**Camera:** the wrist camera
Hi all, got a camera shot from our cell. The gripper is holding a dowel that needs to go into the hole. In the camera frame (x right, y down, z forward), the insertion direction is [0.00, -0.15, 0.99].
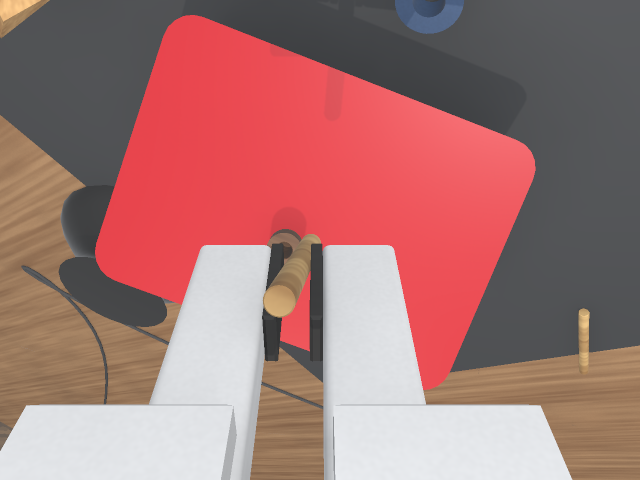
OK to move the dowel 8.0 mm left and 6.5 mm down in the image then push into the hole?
No. Tilt the dowel's back end 4 deg right, pivoting on its leading end. Then make that move, and push it straight in.
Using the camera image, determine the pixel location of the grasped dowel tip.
(311, 243)
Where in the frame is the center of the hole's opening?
(283, 250)
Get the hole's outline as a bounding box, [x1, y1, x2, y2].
[275, 242, 292, 258]
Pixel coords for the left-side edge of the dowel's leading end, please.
(301, 243)
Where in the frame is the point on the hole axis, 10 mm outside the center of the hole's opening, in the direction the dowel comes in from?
(281, 256)
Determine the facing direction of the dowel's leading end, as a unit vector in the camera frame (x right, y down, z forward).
[0.07, -0.15, 0.99]
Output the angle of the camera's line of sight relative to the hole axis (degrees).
10
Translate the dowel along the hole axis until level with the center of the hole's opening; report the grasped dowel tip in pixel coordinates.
(312, 227)
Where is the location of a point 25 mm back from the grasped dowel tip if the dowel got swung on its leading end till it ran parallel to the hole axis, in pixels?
(308, 265)
